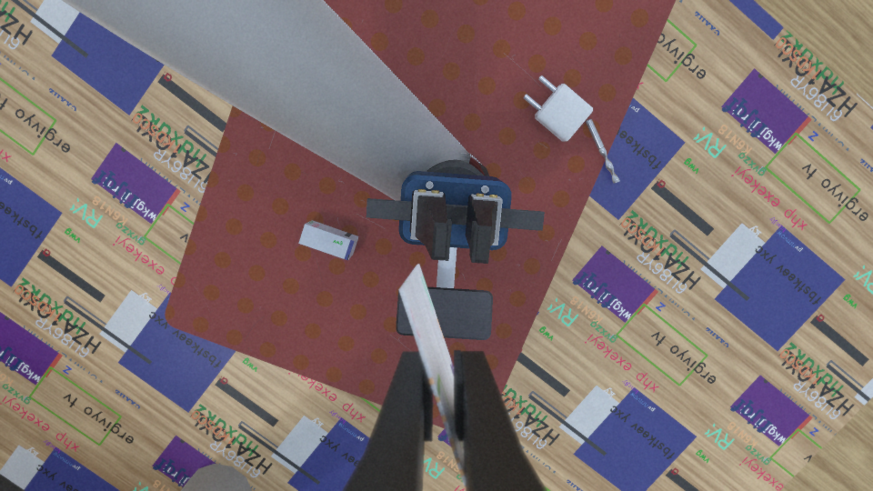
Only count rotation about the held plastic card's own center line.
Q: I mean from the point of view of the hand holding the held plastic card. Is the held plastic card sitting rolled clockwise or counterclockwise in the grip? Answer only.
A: counterclockwise

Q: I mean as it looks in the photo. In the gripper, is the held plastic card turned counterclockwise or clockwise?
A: counterclockwise

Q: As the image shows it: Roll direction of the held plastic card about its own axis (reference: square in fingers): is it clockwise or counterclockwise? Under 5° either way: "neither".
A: counterclockwise
